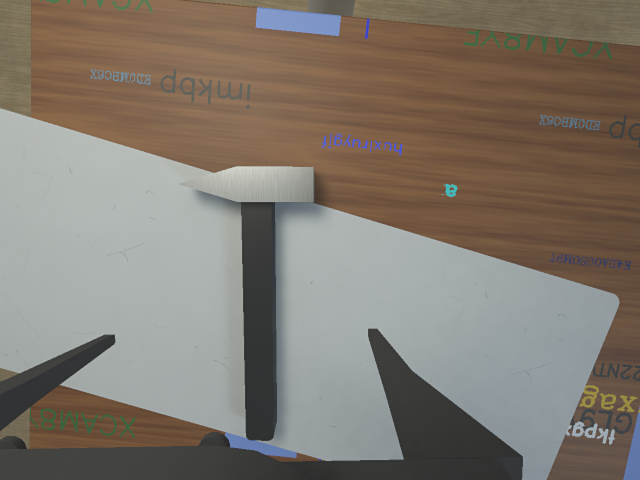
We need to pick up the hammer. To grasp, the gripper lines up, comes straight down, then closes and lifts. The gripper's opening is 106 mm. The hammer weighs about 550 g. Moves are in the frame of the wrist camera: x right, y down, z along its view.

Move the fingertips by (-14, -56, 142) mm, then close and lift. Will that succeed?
Yes

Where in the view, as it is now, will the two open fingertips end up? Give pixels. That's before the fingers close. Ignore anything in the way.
(203, 223) and (327, 219)

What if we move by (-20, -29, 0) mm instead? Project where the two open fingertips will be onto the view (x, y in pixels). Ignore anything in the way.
(68, 269) and (320, 263)

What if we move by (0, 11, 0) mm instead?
(115, 365) and (368, 360)

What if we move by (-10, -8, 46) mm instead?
(147, 299) and (337, 295)

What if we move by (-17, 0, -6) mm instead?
(63, 343) and (328, 337)

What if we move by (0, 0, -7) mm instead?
(103, 343) and (370, 337)

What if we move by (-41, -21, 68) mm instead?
(117, 272) and (285, 268)

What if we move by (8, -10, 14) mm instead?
(150, 307) and (380, 302)
